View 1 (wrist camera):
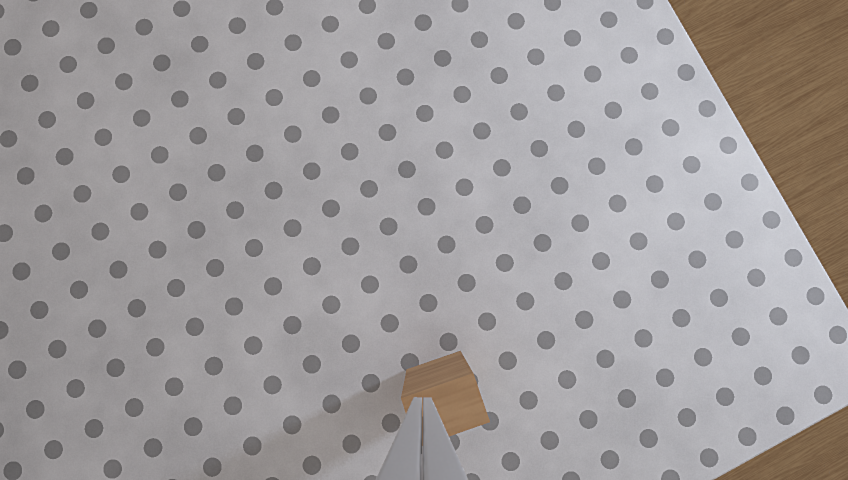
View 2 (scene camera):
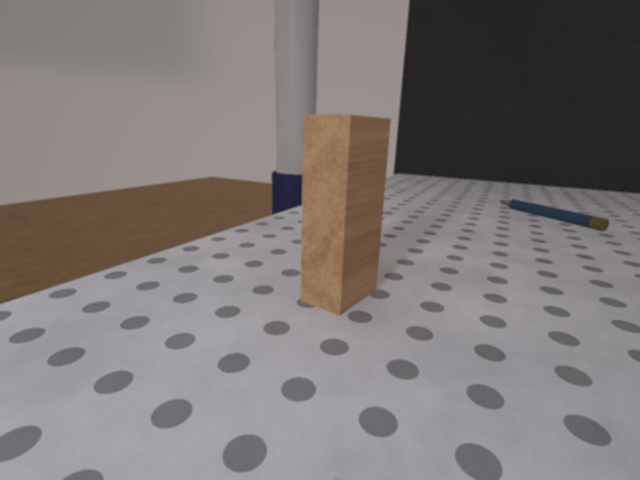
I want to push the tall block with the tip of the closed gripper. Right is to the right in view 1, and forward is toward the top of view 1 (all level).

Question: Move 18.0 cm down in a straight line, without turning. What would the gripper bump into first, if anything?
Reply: Nothing
